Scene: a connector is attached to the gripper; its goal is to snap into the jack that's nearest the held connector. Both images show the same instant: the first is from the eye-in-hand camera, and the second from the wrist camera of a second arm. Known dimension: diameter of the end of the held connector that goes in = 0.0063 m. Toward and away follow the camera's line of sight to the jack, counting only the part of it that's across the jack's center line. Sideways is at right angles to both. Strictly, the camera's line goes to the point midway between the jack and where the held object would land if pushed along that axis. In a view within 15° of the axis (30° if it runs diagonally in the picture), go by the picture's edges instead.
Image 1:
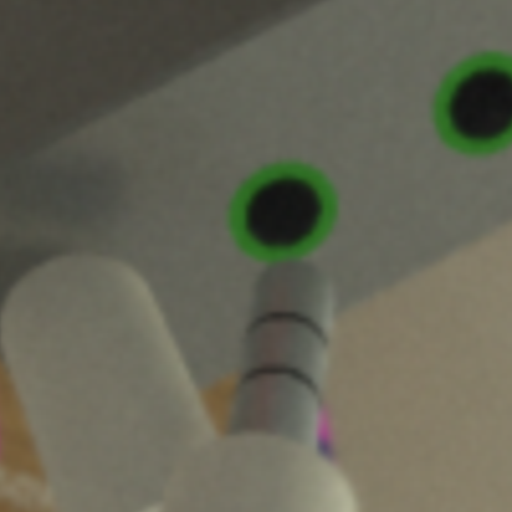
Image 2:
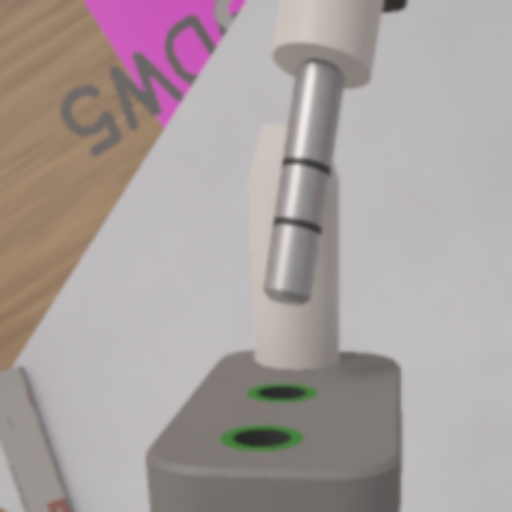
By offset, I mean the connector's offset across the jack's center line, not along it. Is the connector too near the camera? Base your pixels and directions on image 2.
No
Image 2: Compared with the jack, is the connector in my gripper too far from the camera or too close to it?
It's too far from the camera.
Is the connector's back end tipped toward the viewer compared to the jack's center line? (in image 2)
No
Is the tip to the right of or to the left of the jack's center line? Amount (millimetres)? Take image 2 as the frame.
1 mm right
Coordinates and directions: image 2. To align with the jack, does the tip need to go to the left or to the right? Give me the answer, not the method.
Left
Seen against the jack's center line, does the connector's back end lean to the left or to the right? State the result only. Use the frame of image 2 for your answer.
Right
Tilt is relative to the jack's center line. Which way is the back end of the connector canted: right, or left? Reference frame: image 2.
It's canted right.
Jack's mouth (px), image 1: (283, 212)
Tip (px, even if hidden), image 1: (295, 288)
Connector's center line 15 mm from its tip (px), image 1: (279, 391)
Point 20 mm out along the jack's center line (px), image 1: (355, 331)
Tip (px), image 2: (286, 301)
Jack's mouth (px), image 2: (282, 392)
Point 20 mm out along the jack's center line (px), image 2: (278, 236)
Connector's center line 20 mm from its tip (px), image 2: (310, 146)
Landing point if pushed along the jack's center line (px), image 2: (288, 388)
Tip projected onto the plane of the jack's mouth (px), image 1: (256, 221)
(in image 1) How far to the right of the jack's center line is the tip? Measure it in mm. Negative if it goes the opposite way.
-2
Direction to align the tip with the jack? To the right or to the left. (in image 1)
Right
